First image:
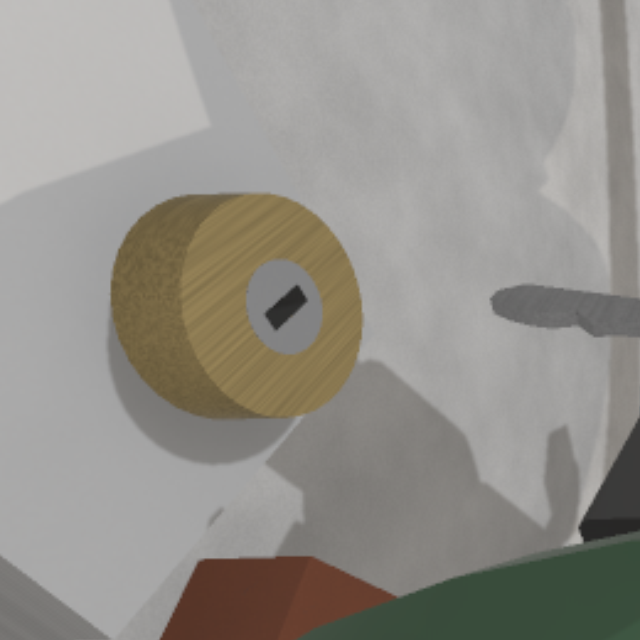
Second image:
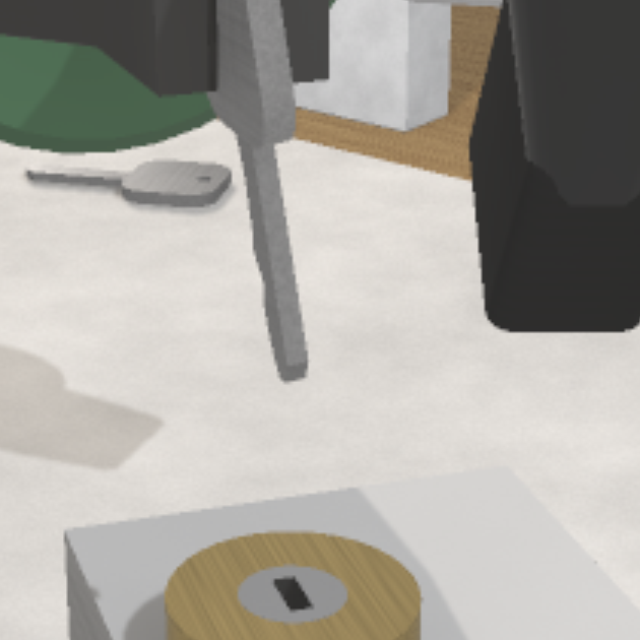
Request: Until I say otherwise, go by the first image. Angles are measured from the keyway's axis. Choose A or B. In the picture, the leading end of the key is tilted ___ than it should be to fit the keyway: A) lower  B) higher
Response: B
